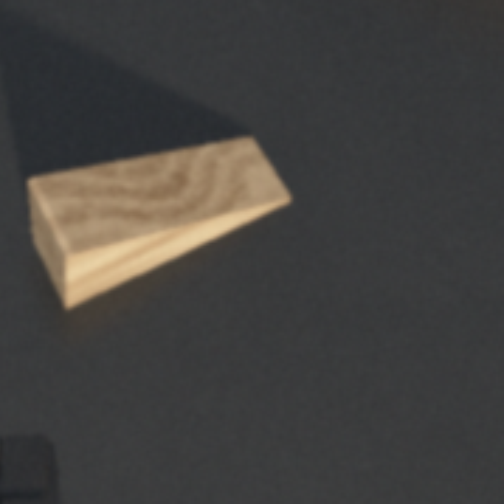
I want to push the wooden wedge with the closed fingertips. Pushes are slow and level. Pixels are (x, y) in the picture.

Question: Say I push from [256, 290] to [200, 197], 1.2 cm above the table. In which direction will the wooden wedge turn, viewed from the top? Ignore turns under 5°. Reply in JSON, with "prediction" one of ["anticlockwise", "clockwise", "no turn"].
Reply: {"prediction": "anticlockwise"}
